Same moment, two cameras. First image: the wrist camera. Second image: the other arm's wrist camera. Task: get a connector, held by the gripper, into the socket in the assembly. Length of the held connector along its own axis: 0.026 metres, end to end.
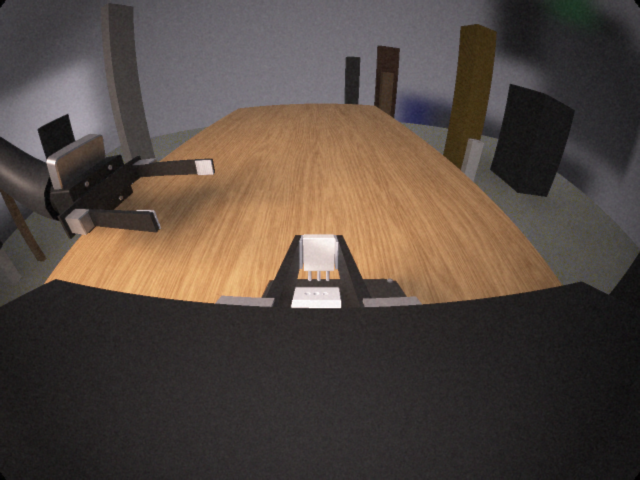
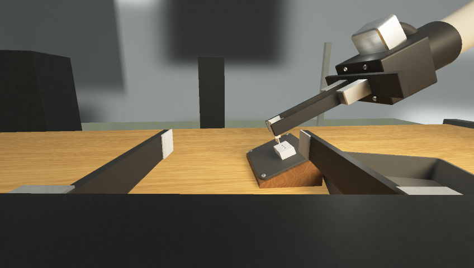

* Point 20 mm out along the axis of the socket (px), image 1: (316, 260)
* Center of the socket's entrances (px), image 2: (282, 146)
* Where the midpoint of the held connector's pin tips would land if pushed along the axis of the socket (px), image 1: (318, 291)
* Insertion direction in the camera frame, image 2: [0.41, 0.88, 0.26]
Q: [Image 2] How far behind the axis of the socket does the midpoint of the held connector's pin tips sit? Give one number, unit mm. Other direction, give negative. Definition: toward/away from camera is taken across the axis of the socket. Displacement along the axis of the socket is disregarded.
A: 0.8
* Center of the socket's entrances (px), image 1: (316, 293)
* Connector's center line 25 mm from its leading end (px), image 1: (318, 238)
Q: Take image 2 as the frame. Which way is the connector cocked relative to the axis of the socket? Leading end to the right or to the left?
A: Left
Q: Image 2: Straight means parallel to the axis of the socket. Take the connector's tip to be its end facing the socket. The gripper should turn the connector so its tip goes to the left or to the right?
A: So the tip goes to the right.
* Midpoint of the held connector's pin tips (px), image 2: (277, 142)
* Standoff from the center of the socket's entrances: 7.1 mm
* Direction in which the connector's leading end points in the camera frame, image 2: [0.30, 0.92, 0.26]
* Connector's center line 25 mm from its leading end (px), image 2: (272, 122)
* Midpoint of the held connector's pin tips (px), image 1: (318, 280)
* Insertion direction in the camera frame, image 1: [0.00, 0.97, 0.25]
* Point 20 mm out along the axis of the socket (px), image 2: (276, 131)
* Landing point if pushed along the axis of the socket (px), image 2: (280, 147)
